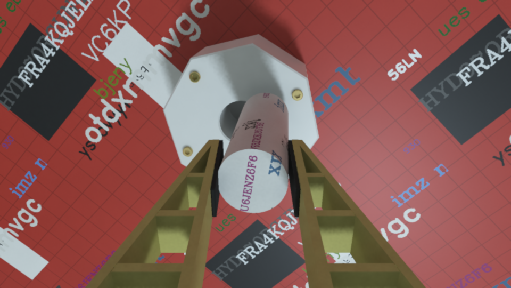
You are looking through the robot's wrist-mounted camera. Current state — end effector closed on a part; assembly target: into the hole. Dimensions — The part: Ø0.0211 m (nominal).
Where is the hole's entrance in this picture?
(241, 122)
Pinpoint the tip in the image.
(265, 115)
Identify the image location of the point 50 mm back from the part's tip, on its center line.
(256, 160)
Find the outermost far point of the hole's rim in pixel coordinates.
(235, 142)
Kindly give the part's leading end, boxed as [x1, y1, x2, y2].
[242, 92, 288, 137]
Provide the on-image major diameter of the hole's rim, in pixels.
44 px
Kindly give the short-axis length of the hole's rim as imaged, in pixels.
41 px
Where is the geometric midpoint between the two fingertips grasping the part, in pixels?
(255, 152)
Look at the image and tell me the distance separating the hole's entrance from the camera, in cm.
18.8 cm
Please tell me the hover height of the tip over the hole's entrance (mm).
8.5 mm
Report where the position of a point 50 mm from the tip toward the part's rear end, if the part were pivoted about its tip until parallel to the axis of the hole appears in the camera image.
(255, 162)
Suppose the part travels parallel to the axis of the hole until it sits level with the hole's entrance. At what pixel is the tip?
(266, 109)
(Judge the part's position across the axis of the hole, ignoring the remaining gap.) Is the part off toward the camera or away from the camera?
toward the camera
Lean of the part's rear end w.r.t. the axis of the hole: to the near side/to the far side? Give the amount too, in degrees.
Near side, 0.8°
